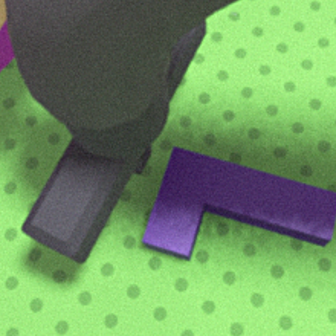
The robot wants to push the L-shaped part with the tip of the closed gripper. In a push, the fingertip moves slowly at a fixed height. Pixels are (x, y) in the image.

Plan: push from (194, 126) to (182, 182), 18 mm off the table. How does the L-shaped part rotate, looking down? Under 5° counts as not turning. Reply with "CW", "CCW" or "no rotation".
CCW

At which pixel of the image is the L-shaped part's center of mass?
(231, 203)

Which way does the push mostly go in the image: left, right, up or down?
down
